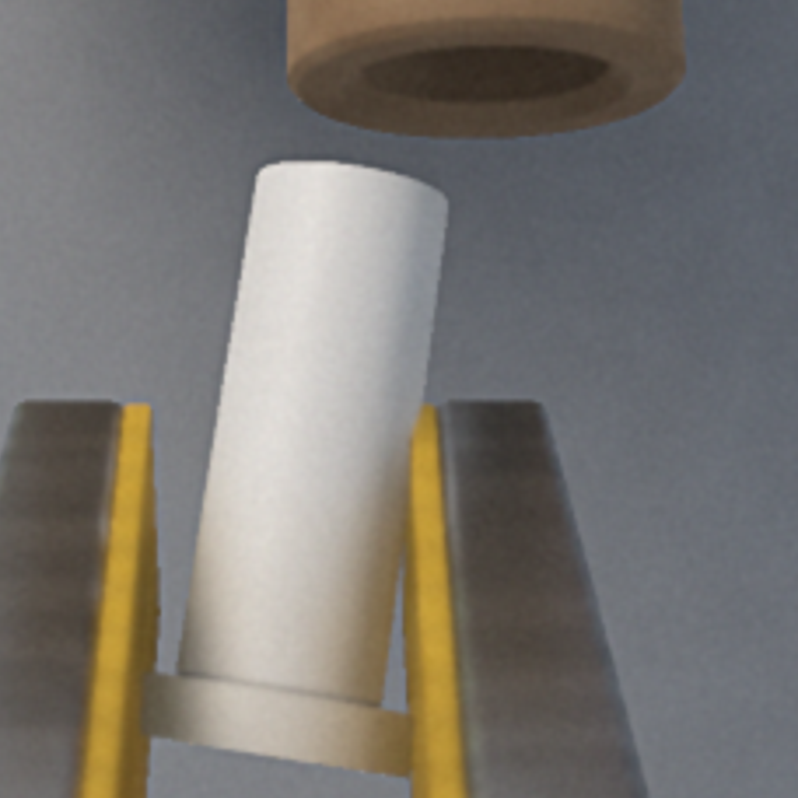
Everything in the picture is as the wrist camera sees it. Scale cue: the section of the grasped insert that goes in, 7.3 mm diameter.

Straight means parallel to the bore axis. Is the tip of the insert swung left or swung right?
It's swung right.

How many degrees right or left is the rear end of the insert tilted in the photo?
9° left.

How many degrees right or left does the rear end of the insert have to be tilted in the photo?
9° right.

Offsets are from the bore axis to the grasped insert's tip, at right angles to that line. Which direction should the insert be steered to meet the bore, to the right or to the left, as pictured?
It should be steered to the right.

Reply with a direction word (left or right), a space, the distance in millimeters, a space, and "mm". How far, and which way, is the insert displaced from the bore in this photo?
left 5.1 mm
